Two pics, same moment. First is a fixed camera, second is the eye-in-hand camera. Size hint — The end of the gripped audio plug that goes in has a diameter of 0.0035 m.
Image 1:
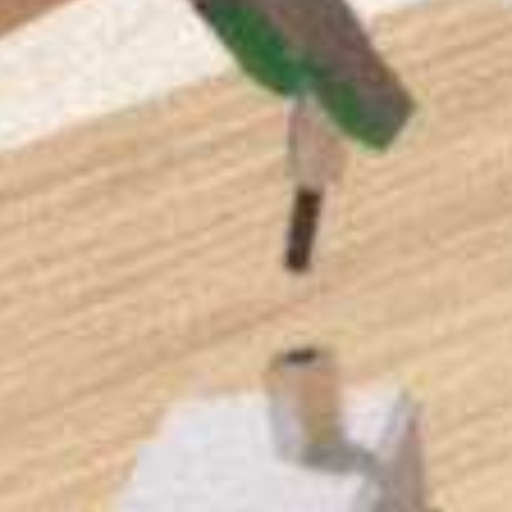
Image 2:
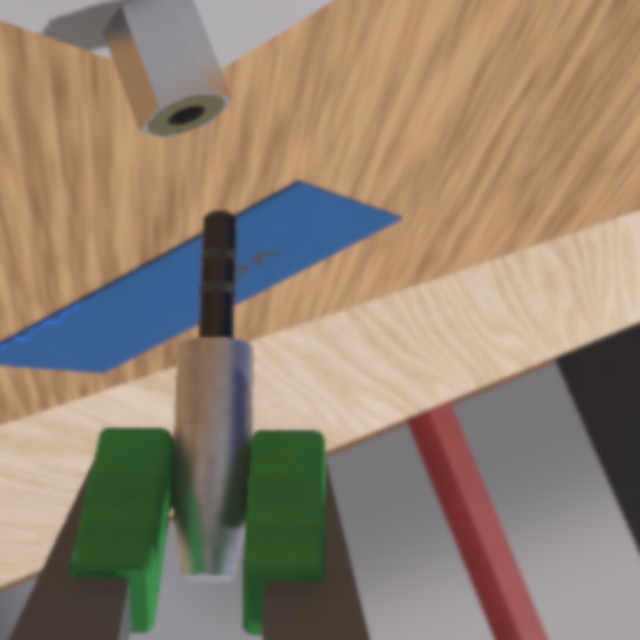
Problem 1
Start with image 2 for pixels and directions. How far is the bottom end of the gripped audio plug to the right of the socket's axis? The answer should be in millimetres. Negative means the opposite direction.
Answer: 0
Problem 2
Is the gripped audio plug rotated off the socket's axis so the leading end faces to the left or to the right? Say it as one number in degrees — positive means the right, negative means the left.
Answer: 21
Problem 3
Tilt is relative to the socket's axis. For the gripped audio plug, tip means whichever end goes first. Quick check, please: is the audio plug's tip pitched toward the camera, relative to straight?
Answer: No
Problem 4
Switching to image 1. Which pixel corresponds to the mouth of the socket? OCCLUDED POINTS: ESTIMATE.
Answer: (301,357)
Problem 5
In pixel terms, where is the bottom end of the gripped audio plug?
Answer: (295,269)
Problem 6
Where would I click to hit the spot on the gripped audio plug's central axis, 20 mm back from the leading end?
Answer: (320,130)
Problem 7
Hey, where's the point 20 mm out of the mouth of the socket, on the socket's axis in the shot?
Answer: (281,201)
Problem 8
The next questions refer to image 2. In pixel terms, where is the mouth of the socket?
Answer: (186,115)
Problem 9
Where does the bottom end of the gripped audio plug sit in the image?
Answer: (220,214)
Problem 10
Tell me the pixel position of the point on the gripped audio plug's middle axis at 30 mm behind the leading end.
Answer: (210,510)
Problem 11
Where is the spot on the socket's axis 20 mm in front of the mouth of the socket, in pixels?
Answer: (253,290)
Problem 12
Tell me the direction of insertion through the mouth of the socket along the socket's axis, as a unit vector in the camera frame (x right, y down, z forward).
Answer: [-0.35, -0.89, 0.28]
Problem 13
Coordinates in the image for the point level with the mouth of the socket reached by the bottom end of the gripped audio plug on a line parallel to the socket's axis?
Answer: (184,118)
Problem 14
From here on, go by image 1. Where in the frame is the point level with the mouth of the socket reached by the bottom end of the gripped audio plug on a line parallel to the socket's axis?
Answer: (306,355)
